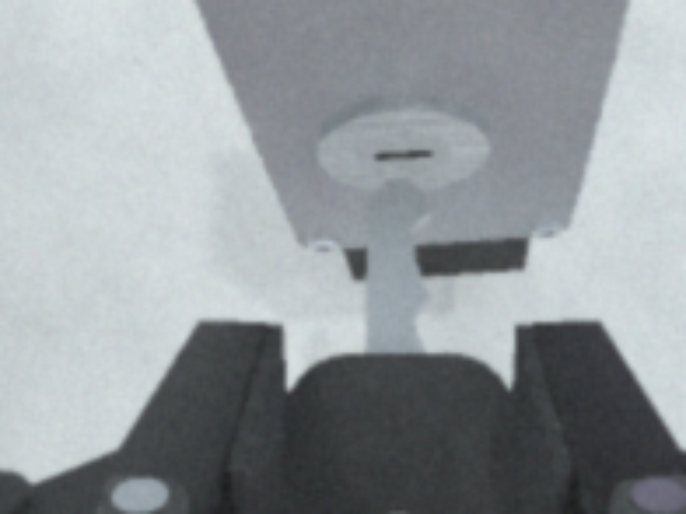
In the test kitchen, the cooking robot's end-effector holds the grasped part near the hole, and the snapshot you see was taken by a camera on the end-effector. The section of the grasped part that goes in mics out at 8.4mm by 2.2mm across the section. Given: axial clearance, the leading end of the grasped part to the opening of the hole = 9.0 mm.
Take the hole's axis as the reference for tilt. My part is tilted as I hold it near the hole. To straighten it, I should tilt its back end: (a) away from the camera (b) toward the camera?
a
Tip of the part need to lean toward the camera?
Yes
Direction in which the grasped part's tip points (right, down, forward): [0.00, -0.74, 0.67]
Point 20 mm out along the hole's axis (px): (408, 277)
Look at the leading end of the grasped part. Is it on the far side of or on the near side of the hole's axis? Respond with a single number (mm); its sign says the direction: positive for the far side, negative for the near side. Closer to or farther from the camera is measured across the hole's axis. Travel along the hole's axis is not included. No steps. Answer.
-9
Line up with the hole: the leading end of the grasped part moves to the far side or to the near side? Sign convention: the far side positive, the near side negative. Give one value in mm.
9
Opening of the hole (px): (403, 155)
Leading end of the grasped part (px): (399, 182)
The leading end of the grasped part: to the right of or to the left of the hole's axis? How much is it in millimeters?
1 mm left
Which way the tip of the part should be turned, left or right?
It should be turned to the left.
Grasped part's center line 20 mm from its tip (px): (399, 311)
